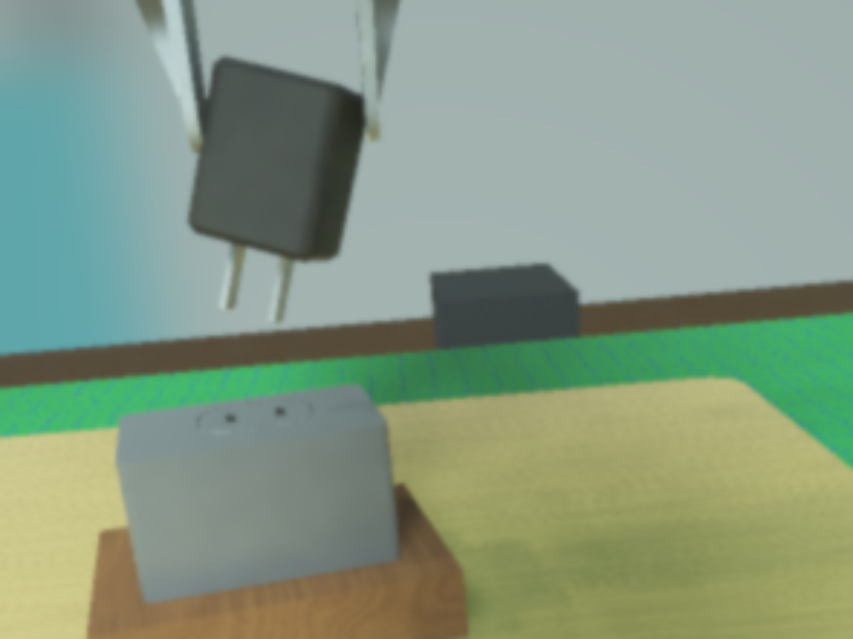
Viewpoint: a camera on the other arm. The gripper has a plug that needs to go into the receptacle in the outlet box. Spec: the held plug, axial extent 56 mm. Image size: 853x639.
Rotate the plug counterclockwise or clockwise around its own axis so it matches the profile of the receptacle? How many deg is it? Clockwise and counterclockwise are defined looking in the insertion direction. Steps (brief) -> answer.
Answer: Across its tip, its midline runs from (224, 308) to (278, 324)
Matched to the receptacle, that would run from (221, 310) to (279, 322)
So it's rolled about 28° clockwise
So: Counterclockwise, 28°
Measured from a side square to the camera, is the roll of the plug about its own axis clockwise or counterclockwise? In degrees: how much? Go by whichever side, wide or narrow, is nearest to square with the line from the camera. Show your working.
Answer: Across its tip, its midline runs from (224, 308) to (278, 324)
Square to the camera, that would run from (221, 309) to (280, 322)
So it's rolled about 21° clockwise
So: Clockwise, 21°
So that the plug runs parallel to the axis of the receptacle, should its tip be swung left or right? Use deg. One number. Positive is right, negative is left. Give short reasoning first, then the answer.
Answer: Tip at (251, 316)
50 mm back along its center line: (290, 102)
If it were straight, that would be at (219, 95)
The difference has a component of 69.9 px right
At about 4.43 px/mm, that's 69.9 / 4.43 = 15.8 mm
Its rear end leans asin(15.8 / 50) = 18° that way, so its tip points left
So: 18
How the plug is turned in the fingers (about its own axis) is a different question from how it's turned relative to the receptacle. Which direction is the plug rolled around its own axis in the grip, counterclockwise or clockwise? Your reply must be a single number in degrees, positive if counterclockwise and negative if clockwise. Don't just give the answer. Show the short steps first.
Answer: Across its tip, its midline runs from (224, 308) to (278, 324)
Square in the fingers, that would run from (221, 309) to (279, 323)
So it's rolled about 18° clockwise
So: -18
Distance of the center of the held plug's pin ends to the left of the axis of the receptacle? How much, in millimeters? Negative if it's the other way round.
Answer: -2.4
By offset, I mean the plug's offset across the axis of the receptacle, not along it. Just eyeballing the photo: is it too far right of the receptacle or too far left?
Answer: It's too far right.
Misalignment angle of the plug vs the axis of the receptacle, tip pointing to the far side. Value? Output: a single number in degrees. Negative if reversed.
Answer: -1
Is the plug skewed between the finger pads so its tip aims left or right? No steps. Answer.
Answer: Left
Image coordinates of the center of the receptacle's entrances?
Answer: (255, 415)
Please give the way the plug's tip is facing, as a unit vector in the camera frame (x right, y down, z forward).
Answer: [-0.24, 0.93, 0.29]
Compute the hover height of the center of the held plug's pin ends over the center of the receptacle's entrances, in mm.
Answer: 26.1 mm
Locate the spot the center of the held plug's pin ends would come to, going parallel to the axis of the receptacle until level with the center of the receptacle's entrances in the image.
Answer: (265, 418)
